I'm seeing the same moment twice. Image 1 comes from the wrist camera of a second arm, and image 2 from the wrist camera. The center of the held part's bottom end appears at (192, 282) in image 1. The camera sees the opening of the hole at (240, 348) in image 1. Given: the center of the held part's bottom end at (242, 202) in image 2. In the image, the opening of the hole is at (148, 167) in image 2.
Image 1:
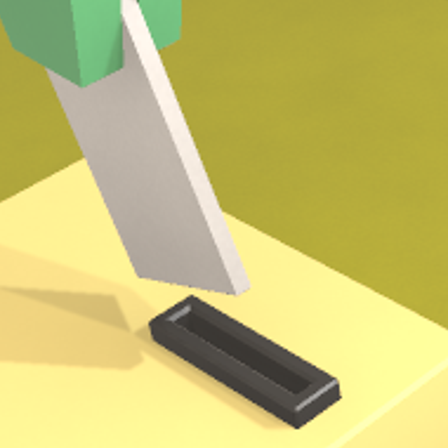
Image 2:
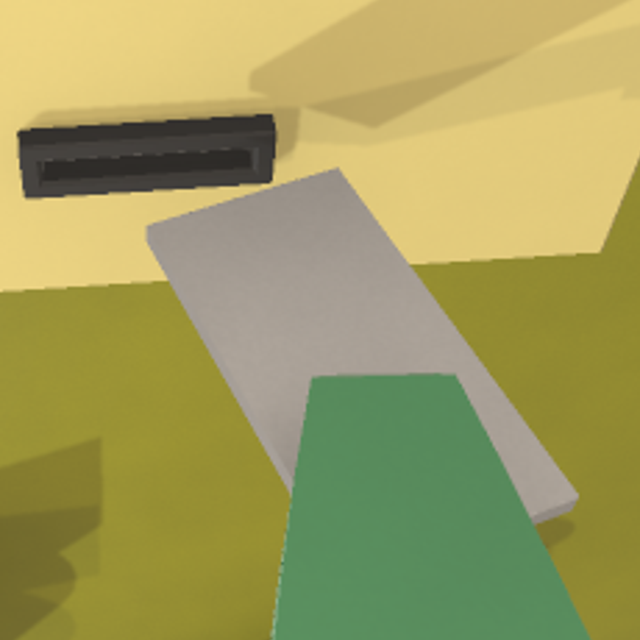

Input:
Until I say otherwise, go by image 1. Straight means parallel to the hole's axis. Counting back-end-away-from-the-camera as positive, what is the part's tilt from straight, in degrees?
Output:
15 degrees
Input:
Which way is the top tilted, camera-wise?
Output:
Away from the camera.
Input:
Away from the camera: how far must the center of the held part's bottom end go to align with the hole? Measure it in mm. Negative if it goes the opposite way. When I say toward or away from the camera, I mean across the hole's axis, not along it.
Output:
-10
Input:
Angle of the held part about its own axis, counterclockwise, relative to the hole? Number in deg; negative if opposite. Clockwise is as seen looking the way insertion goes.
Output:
0
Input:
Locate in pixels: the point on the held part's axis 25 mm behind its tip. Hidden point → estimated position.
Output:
(121, 114)
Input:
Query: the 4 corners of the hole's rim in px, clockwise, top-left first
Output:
(172, 318), (189, 307), (312, 380), (295, 392)
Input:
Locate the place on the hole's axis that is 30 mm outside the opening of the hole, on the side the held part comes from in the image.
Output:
(200, 160)
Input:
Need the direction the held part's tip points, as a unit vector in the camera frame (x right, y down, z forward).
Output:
[0.28, 0.85, 0.45]
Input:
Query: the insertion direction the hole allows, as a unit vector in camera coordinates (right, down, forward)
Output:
[0.05, 0.76, 0.65]
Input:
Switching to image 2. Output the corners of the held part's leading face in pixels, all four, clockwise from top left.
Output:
(145, 224), (337, 166), (334, 182), (145, 240)
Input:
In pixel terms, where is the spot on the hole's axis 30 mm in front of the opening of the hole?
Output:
(169, 360)
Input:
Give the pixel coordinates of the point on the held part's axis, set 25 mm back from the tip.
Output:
(339, 352)
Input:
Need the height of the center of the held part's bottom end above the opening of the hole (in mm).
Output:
5 mm
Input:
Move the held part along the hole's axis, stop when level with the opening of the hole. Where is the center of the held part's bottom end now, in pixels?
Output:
(237, 173)
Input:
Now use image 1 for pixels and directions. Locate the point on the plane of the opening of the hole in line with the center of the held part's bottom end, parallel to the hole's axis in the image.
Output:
(199, 311)
